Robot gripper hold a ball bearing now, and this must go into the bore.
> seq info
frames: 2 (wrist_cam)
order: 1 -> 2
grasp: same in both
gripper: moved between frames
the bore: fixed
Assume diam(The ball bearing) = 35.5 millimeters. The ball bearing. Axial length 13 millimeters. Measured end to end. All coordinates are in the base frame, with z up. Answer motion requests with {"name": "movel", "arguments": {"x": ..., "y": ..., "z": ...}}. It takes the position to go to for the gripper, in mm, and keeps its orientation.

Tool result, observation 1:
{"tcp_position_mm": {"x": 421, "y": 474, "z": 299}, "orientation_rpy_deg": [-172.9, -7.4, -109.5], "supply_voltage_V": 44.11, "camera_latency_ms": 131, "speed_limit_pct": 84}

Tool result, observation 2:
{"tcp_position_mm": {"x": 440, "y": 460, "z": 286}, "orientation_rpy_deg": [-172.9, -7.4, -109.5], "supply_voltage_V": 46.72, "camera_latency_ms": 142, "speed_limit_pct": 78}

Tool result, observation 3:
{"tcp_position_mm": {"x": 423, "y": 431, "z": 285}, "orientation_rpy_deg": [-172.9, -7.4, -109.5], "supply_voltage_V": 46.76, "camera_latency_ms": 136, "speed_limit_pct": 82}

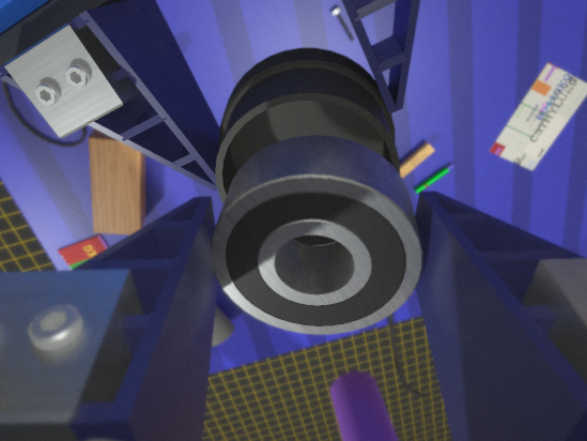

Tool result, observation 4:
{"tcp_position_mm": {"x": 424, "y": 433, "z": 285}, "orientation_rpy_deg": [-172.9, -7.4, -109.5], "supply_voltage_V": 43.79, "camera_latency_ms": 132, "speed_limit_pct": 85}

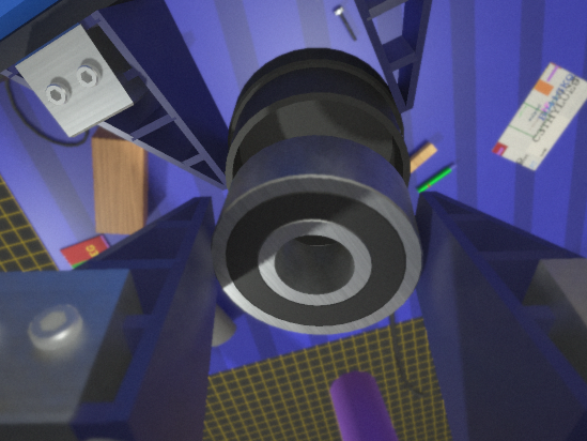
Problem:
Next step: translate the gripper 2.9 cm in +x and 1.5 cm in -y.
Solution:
{"name": "movel", "arguments": {"x": 453, "y": 418, "z": 285}}

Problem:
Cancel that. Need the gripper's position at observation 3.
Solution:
{"x": 423, "y": 431, "z": 285}
